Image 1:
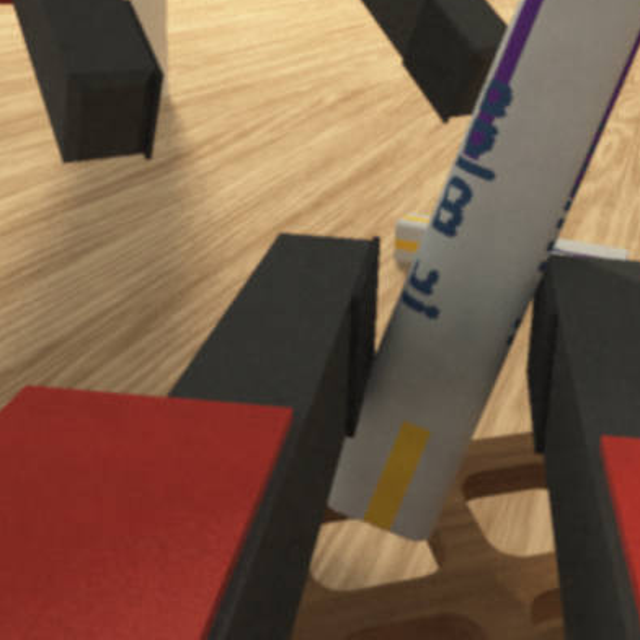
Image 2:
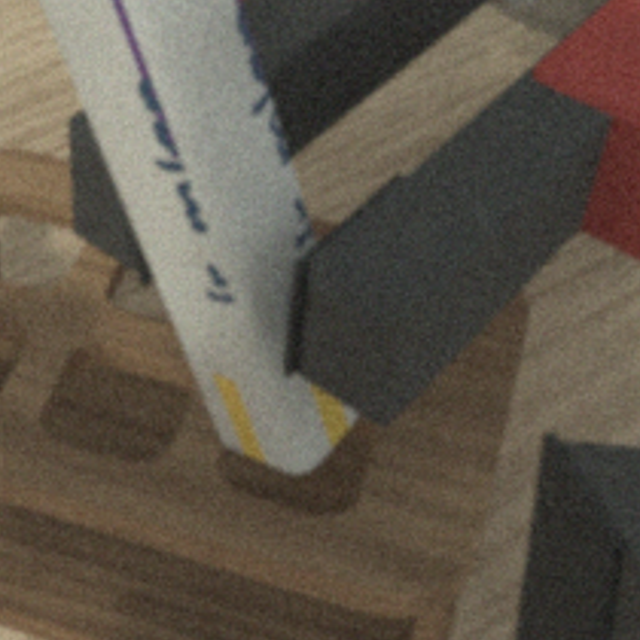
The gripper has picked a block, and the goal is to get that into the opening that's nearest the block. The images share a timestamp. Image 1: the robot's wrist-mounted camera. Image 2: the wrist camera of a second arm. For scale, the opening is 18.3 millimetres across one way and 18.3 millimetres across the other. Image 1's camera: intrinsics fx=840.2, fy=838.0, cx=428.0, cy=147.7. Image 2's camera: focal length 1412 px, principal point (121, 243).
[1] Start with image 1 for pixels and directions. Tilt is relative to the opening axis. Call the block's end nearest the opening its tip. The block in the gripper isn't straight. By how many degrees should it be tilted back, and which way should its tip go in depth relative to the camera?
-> 7°, tip away from the camera
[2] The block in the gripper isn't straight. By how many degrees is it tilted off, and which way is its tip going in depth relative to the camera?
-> 7°, tip toward the camera
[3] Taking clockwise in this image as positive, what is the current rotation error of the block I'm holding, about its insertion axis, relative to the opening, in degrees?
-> +22°
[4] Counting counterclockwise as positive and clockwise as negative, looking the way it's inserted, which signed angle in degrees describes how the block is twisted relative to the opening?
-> -22°
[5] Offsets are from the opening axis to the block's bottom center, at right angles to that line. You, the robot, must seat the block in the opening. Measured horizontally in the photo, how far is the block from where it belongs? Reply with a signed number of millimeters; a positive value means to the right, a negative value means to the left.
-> +1.0 mm
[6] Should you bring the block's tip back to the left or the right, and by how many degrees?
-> The right, 18°
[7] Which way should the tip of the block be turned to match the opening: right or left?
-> Right
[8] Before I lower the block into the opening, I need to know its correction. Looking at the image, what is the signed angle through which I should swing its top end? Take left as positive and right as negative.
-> 18°
